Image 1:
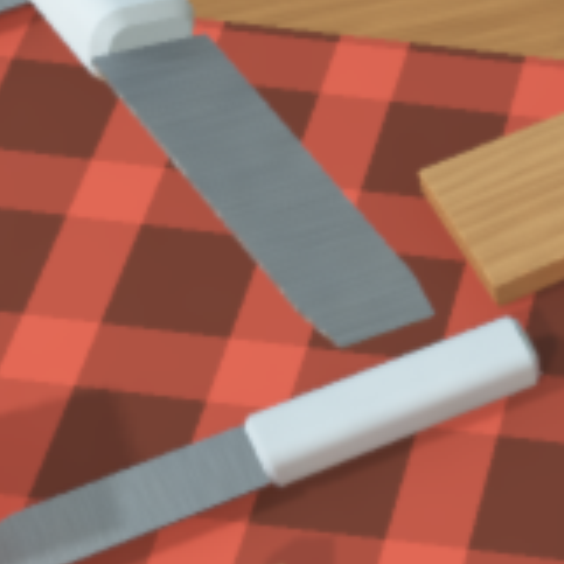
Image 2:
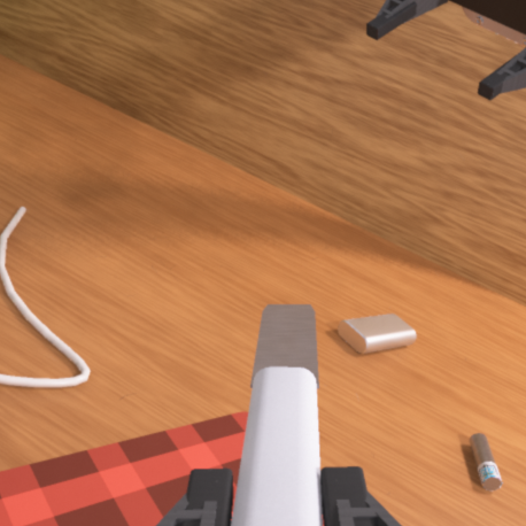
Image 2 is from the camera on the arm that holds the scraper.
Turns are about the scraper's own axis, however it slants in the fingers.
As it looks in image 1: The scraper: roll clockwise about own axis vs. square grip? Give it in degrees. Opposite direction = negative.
0
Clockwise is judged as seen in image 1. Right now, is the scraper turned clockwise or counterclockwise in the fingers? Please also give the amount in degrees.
0 degrees
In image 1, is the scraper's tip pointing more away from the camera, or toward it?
toward
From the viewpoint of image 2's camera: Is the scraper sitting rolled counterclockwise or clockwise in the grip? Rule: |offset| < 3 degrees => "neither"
neither
